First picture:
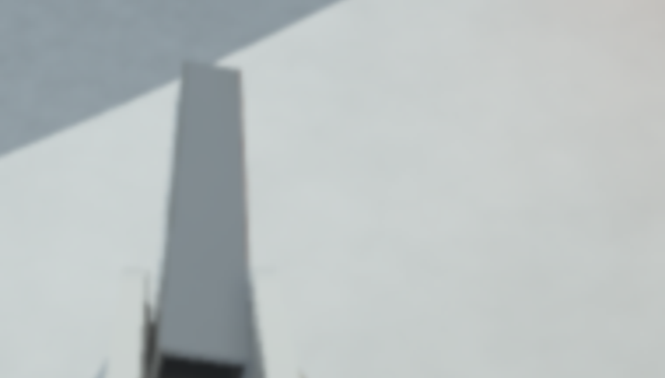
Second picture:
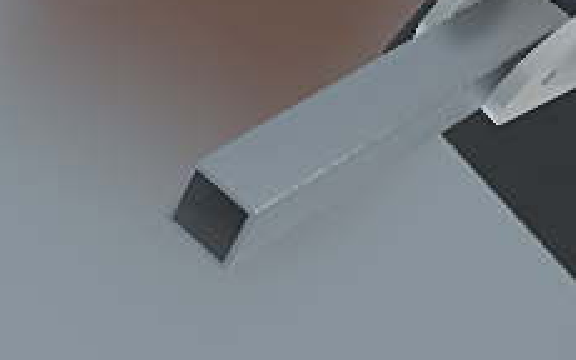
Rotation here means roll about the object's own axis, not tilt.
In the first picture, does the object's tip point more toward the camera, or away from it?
Away
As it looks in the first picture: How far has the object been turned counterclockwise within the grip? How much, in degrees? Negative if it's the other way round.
-9
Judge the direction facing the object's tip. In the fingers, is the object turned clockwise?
No
